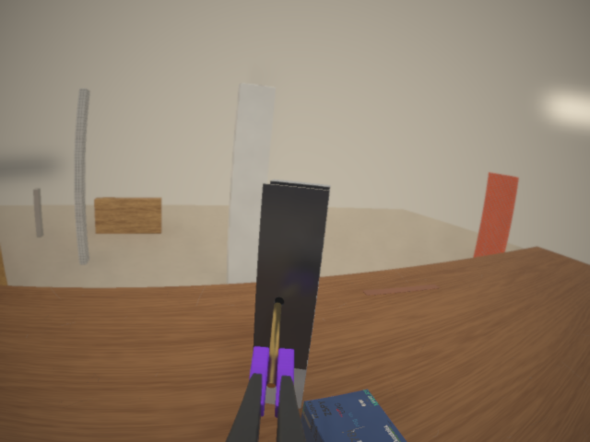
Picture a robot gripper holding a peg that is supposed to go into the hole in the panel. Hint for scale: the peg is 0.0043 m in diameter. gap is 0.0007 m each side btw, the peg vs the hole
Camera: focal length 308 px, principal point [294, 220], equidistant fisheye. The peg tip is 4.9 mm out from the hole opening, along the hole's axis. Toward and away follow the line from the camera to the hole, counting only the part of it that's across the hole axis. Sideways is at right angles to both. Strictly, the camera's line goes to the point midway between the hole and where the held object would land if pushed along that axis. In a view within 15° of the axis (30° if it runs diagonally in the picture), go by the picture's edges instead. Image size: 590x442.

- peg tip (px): [277, 305]
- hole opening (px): [279, 301]
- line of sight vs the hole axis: 28.4°
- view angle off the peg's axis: 39.4°
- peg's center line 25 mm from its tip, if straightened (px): [268, 327]
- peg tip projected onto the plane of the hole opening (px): [279, 301]
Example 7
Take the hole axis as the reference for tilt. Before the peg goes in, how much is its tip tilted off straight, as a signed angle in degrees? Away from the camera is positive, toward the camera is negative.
-9.1°
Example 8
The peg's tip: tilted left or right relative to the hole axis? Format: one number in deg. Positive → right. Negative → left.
-10.6
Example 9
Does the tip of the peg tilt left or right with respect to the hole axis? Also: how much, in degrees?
10.6° left
